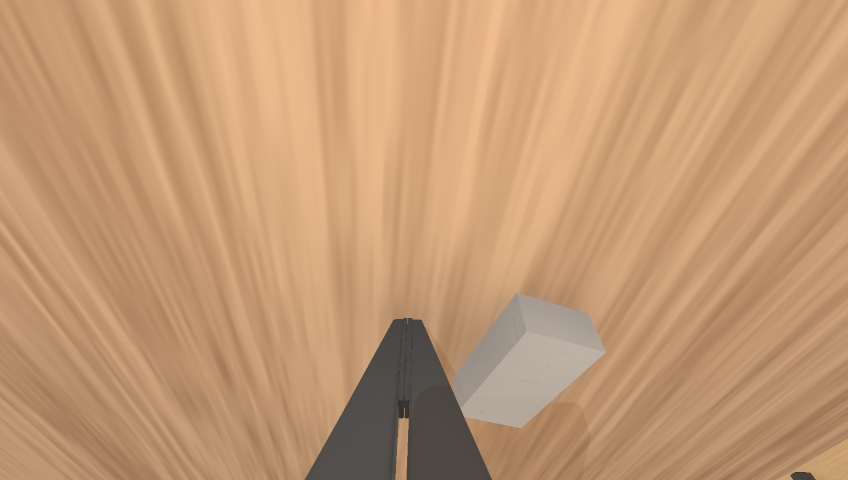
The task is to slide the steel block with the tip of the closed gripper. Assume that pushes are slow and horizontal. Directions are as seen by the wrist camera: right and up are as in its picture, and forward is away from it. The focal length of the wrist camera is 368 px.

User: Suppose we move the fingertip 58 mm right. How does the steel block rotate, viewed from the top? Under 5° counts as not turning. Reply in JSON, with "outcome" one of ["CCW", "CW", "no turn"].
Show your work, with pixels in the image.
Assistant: The push goes from (407, 327) to (569, 328).
In the image, it goes mostly right.
The center of mass is at (518, 366). Projected to the push's height, it's at (517, 358).
The push's line passes above the center of mass.
Pushing right, above the center of mass, turns it clockwise.
Answer: {"outcome": "CW"}
